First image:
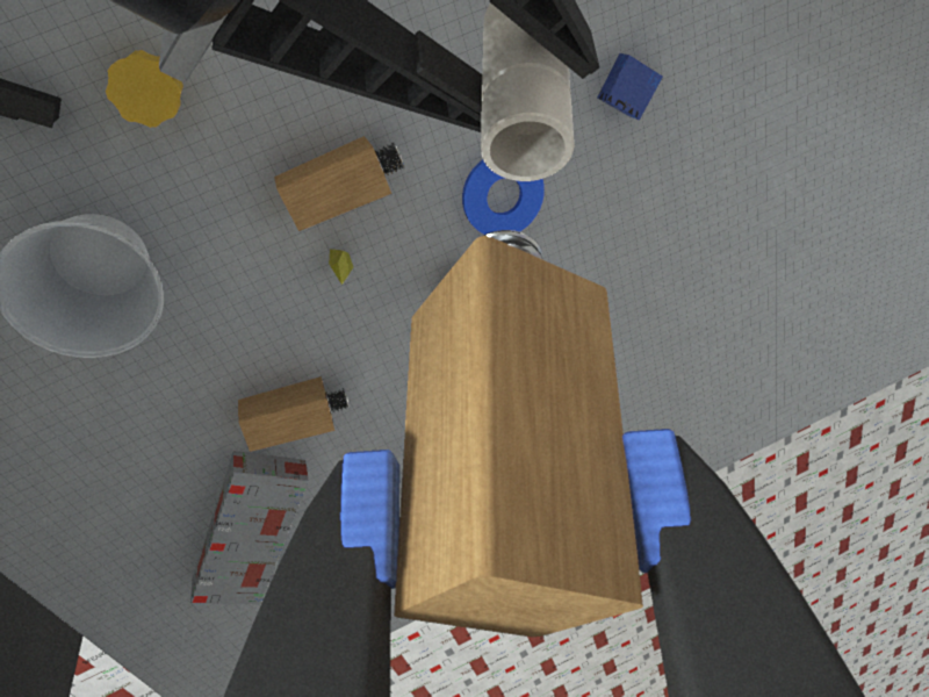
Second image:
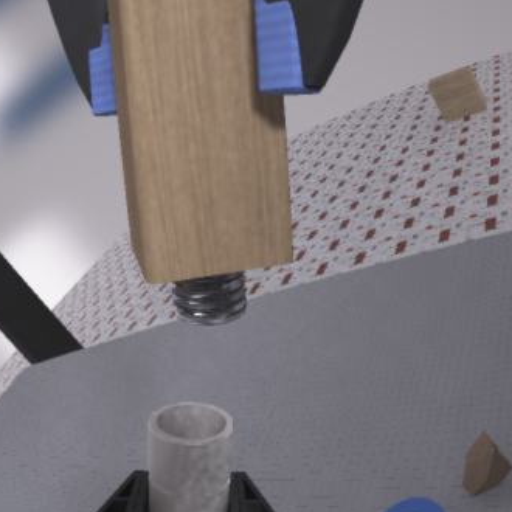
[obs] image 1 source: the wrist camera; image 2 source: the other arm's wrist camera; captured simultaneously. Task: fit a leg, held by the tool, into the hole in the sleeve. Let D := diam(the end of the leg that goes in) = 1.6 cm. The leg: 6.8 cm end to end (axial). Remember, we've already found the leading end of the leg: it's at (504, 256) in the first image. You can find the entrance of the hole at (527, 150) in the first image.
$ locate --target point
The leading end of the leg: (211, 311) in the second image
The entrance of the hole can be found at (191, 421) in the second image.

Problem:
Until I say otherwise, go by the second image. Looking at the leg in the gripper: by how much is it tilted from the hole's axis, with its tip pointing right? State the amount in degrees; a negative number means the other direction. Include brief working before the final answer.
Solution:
Tip at (211, 311)
50 mm back along its center line: (190, 70)
If it were straight, that would be at (222, 72)
The difference has a component of 32.0 px left
At about 5.27 px/mm, that's 32.0 / 5.27 = 6.1 mm
Its back end leans asin(6.1 / 50) = 7° that way, so its tip points right
Final answer: 7
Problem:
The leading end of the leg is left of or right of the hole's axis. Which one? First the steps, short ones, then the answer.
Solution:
Tip at (211, 311), hole at (191, 421)
Gap along the axis ≈ 29.1 mm
Pushed straight in, it lands at (205, 429)
Its miss has a component of 14.1 px right
Scale that way ≈ 4.19 px/mm
Offset = 14.1 / 4.19 = 3.4 mm
Final answer: Right
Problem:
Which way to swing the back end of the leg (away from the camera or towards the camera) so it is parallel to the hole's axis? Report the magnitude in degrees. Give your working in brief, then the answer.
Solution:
If it were straight, the leg would be seen about 72° from end-on
It's seen about 66° from end-on
Its back end leans 72 - 66 = 6° towards the camera, so its tip points away from the camera
Final answer: 6 deg away
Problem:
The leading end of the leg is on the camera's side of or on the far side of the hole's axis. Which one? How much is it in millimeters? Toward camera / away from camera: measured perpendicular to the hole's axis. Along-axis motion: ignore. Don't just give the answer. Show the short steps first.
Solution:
The second image: tip at (211, 311), hole at (191, 421)
The first image: tip at (504, 256), hole at (527, 150)
Let g be the gap along the axis, d the offset away from the second image's camera, and s the offset to the right in the second image
s ≈ 3.4 mm
In the second image it looks 23.5 mm out along the axis: 0.87 g + 0.49 d - 0.01 s = 23.5
In the first image it looks -5.0 mm across the axis (right is positive): 0.65 d - 0.76 s = -5.0
Solving: g = 29.1 mm, d = -3.7 mm
Final answer: 3.7 mm to the camera's side
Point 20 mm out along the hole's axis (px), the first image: (528, 221)
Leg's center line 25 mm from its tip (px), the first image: (507, 356)
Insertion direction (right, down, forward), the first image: [0.03, -0.90, 0.44]
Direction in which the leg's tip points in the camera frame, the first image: [0.02, -0.81, 0.58]
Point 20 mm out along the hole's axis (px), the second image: (194, 343)
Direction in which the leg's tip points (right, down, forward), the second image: [0.08, 0.85, 0.53]
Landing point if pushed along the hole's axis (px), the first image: (504, 149)
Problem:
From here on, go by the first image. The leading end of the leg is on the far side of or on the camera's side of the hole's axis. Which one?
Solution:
Camera's side
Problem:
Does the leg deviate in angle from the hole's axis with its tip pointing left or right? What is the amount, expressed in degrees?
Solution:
1 deg left
